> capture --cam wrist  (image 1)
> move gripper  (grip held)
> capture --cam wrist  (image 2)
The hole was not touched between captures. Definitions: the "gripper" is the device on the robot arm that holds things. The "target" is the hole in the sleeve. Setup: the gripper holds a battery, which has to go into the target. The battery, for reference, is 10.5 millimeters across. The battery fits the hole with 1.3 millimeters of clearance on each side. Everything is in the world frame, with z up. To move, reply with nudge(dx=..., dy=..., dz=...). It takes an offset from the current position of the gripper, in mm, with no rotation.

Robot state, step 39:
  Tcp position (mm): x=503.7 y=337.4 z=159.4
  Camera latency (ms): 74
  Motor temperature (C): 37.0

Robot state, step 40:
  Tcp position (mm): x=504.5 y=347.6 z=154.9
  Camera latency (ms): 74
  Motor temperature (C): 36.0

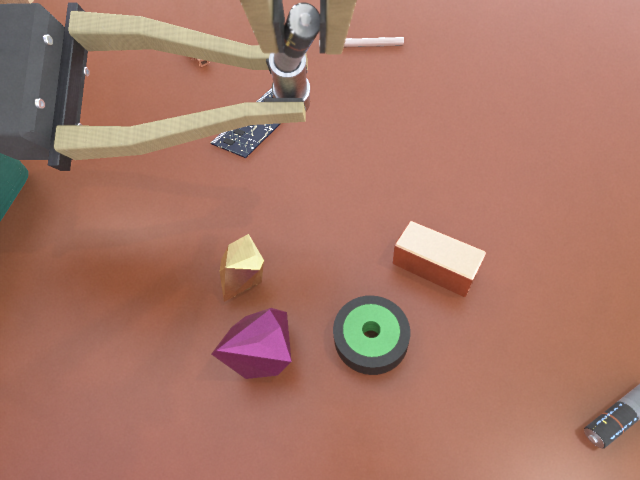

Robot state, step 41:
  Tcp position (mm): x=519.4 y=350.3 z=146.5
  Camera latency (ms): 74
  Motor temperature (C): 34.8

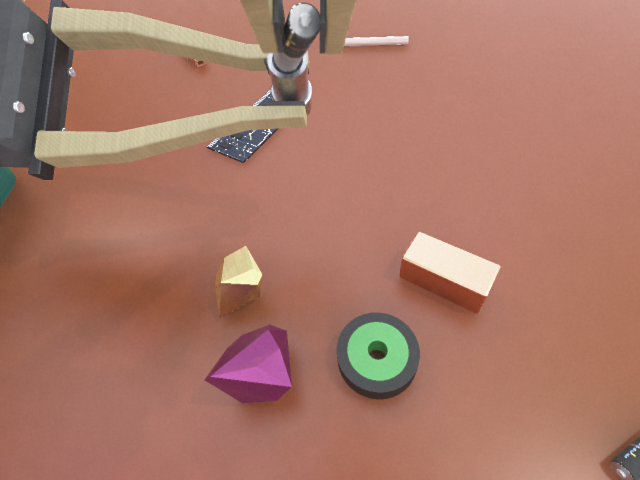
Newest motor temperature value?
34.8 C

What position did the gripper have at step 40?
x=504.5 y=347.6 z=154.9

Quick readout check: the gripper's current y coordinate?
350.3 mm
